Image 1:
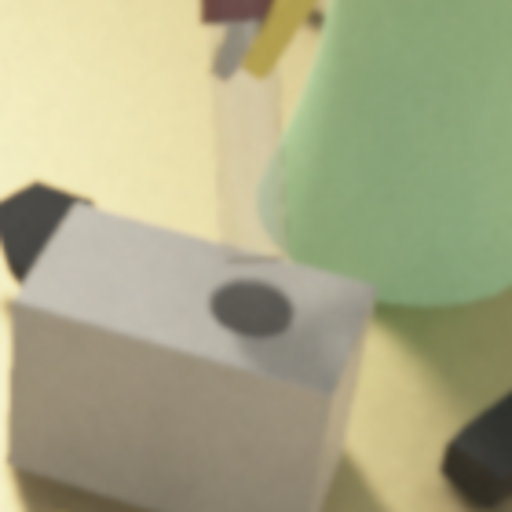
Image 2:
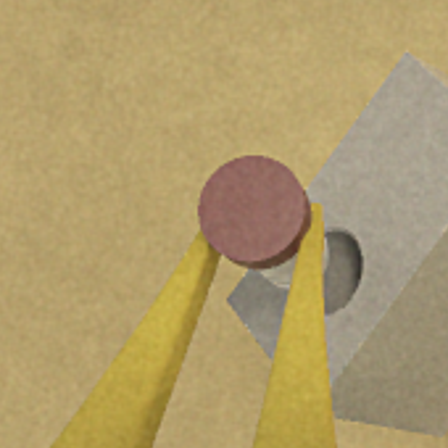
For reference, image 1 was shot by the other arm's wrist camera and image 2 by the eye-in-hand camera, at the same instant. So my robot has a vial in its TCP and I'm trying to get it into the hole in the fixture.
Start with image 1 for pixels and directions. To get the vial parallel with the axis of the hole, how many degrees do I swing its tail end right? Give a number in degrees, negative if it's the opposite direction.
+11.6
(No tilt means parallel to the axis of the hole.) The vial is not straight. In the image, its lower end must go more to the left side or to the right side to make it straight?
left
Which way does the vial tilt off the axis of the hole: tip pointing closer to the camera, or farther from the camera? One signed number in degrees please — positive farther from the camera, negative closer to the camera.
-33.0
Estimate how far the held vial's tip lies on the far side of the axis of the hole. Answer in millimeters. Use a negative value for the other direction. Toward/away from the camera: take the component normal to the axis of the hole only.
+0.6
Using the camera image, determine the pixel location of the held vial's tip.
(254, 259)
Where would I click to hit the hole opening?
(252, 307)
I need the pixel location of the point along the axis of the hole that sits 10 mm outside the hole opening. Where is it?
(259, 263)
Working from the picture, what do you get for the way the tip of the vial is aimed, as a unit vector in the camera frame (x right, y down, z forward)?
[0.06, 0.99, 0.09]
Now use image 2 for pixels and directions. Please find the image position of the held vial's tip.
(295, 255)
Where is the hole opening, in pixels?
(327, 271)
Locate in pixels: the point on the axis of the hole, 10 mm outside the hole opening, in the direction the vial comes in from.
(291, 259)
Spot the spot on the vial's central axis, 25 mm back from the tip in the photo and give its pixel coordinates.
(276, 235)
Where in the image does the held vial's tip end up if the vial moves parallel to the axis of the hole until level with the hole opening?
(332, 267)
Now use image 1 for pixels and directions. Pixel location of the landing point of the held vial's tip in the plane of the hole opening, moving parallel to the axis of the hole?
(247, 303)
